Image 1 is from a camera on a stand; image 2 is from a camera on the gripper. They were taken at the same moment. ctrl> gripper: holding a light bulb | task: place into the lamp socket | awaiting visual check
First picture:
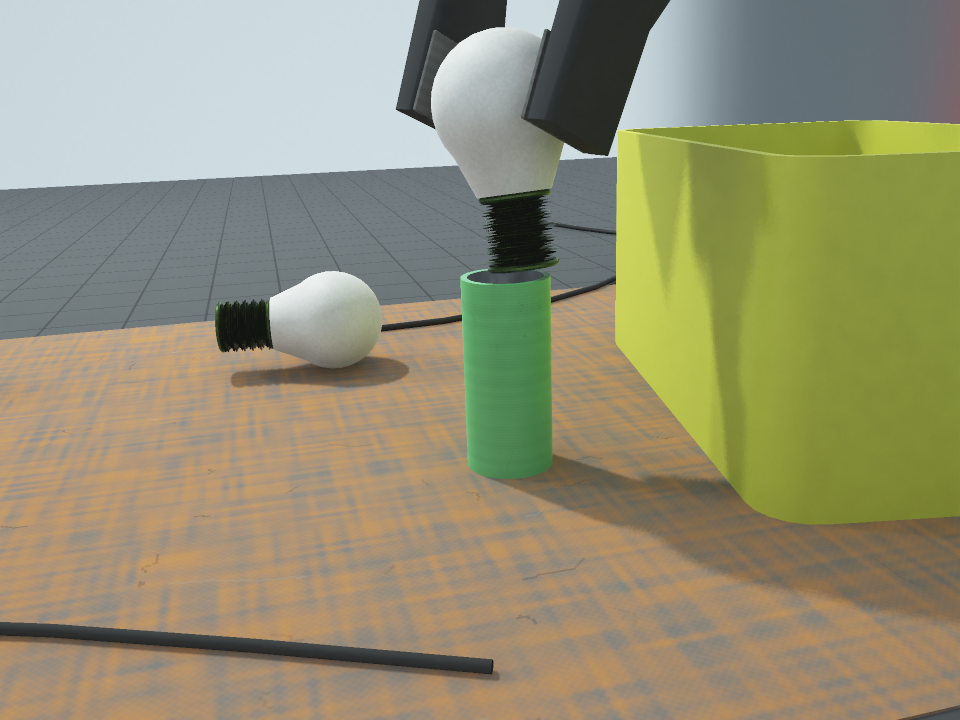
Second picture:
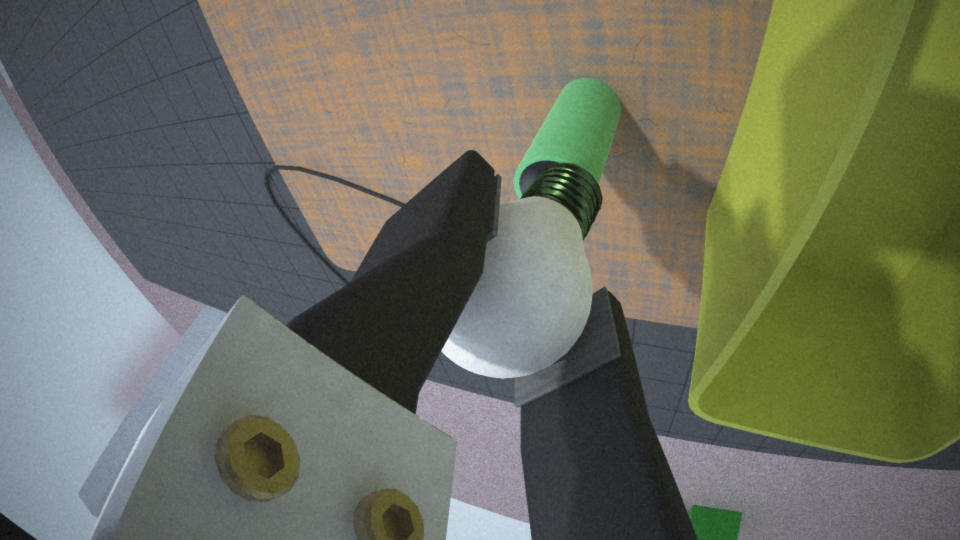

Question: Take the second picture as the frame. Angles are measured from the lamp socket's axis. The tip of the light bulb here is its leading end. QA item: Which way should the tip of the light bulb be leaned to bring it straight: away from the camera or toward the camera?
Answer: The tip should be leaned 5° toward the camera.
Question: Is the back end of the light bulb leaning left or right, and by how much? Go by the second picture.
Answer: Left, 7°
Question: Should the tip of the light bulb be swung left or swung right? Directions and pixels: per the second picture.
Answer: It should be swung left.
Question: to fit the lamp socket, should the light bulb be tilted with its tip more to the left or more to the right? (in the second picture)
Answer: left
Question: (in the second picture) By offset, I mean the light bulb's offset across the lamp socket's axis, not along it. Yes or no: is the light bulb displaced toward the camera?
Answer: Yes
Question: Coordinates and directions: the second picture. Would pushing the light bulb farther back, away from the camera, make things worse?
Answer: No
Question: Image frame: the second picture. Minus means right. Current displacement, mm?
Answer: -3.9 mm
